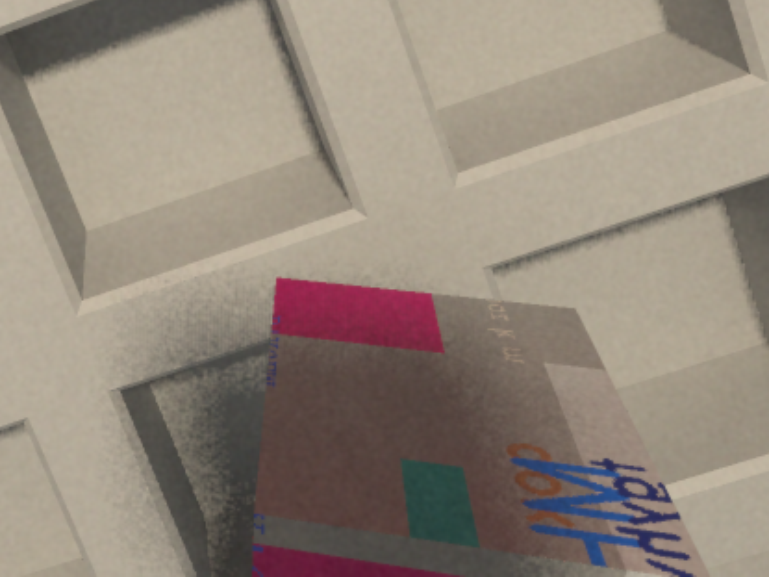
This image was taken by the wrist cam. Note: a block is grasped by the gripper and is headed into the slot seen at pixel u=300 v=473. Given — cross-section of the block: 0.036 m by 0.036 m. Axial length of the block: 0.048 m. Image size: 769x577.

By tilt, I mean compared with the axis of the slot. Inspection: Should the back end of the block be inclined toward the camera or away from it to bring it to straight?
The back end should be inclined 7.3° away from the camera.

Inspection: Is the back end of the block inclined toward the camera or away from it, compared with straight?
The back end is inclined 7.3° toward the camera.

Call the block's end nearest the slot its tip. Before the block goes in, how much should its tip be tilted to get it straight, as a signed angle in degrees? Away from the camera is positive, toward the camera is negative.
-7.3°

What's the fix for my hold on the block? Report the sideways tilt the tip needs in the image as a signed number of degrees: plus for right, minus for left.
-8.6°

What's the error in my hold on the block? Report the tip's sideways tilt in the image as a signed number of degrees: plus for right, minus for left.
8.6°

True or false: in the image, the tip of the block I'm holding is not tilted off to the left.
True

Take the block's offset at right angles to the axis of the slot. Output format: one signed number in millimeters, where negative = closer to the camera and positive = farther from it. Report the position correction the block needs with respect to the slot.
14

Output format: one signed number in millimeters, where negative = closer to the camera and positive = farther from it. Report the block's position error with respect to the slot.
-14

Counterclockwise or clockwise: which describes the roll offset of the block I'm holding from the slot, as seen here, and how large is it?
Clockwise, 21.3°.

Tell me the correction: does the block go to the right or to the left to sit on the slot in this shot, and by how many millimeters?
To the left, 17 millimeters

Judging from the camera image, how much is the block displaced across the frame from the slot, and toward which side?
17 mm toward the right
